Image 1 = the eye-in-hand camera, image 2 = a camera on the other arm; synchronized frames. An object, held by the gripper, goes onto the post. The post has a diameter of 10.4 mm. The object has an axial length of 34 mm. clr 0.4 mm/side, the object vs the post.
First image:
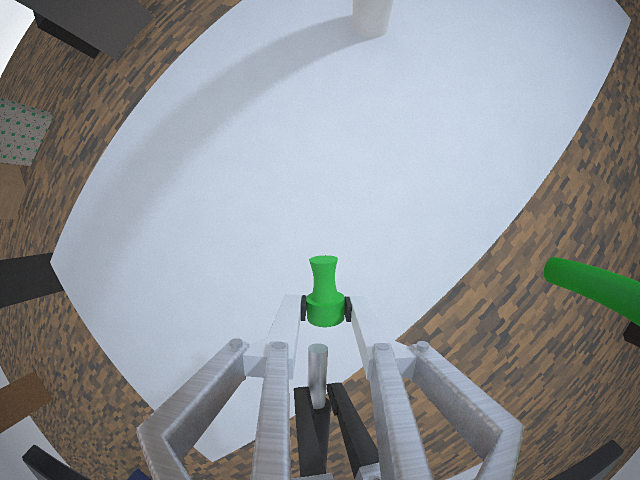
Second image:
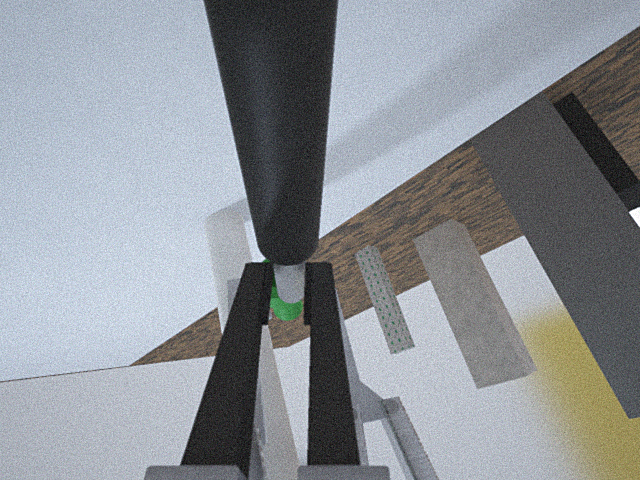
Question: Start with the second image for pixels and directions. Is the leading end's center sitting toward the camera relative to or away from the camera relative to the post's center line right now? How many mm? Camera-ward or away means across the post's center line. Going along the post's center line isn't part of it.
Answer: Away, 12.1 mm
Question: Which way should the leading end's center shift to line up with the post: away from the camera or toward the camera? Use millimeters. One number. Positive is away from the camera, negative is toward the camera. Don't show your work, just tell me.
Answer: -12.1
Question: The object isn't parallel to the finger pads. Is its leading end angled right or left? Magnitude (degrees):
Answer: Left, 5°
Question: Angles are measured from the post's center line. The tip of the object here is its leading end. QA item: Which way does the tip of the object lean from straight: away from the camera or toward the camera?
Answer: The tip leans 4° away from the camera.
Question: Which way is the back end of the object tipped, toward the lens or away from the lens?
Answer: Toward the lens
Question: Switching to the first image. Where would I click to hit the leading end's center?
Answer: (325, 318)
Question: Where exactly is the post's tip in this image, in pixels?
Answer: (318, 348)
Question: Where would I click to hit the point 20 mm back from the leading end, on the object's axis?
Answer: (324, 284)
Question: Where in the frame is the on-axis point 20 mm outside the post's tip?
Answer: (319, 313)
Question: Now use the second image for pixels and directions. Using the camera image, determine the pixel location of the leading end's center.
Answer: (278, 275)
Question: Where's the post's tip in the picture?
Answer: (291, 290)
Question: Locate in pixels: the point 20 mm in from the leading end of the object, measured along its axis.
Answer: (284, 294)
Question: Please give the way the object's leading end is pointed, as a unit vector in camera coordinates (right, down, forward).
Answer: [-0.05, -0.54, -0.84]
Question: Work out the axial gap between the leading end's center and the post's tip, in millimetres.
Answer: 12.2 mm
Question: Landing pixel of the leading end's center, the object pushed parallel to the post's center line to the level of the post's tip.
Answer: (276, 262)
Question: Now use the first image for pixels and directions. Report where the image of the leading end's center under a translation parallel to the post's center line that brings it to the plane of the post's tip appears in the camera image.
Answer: (325, 337)
